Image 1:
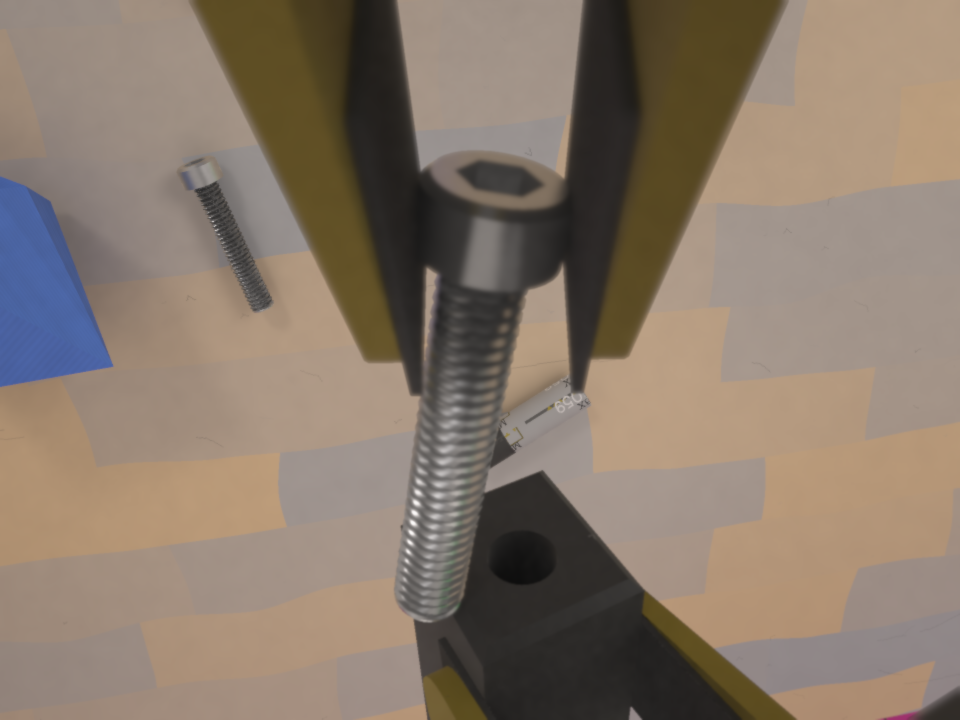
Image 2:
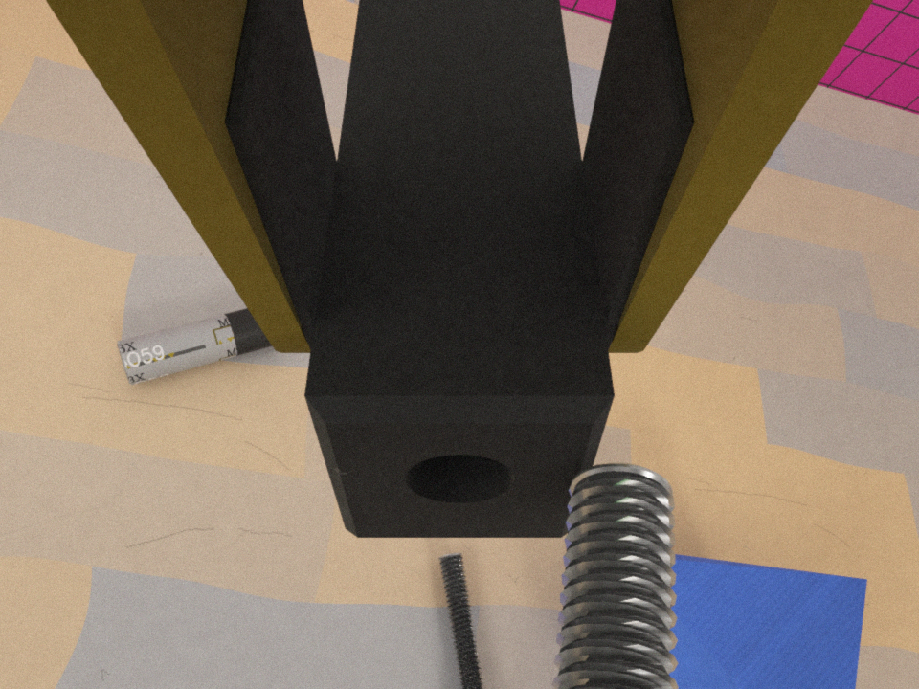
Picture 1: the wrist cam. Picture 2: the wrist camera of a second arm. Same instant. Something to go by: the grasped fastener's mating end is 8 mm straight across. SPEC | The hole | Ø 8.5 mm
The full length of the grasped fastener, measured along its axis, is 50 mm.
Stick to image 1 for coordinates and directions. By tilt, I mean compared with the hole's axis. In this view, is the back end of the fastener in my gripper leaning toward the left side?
No

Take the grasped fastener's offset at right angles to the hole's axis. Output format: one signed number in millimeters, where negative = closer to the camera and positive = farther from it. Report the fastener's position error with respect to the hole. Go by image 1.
-5.2

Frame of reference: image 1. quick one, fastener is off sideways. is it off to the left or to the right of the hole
to the left
